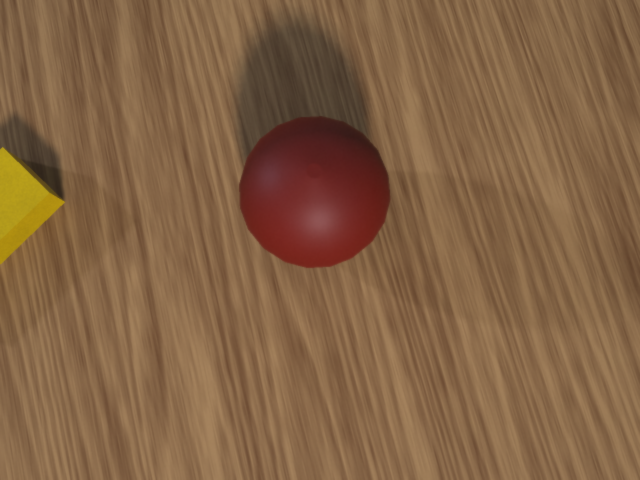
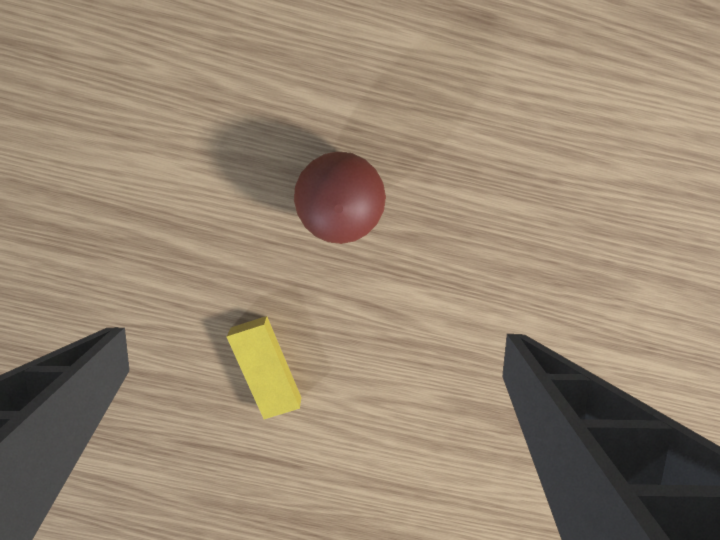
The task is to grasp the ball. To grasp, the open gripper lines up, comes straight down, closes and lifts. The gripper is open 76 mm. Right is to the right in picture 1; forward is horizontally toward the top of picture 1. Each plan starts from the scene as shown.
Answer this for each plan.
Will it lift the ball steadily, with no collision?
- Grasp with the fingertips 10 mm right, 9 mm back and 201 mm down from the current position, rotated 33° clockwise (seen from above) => No.
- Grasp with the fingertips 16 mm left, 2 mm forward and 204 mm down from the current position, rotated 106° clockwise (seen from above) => Yes.
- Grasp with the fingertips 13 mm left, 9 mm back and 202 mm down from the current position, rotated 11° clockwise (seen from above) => Yes.
